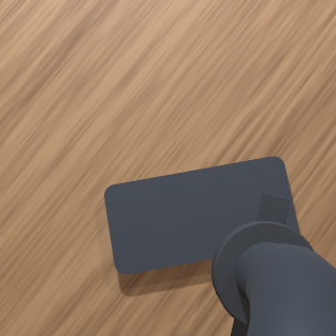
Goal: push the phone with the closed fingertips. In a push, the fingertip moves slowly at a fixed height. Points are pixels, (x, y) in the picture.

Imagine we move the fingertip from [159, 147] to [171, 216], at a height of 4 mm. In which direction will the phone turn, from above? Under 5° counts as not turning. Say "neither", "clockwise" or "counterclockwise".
counterclockwise
